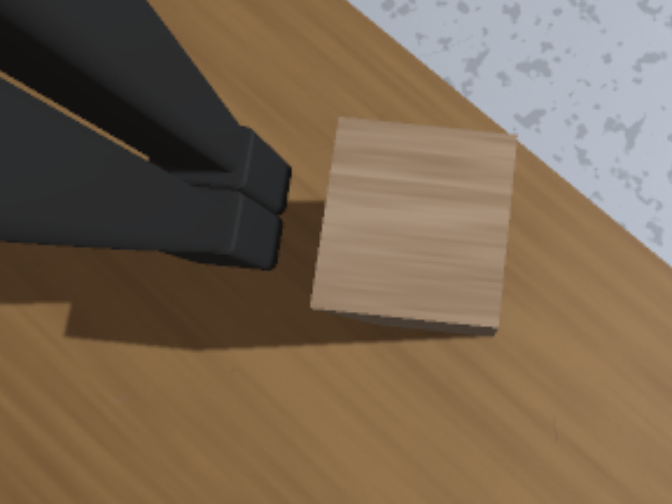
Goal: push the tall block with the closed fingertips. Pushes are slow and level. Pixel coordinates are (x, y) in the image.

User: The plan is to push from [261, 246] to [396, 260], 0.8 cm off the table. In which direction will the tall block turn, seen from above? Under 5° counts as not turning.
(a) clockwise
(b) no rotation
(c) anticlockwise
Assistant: b
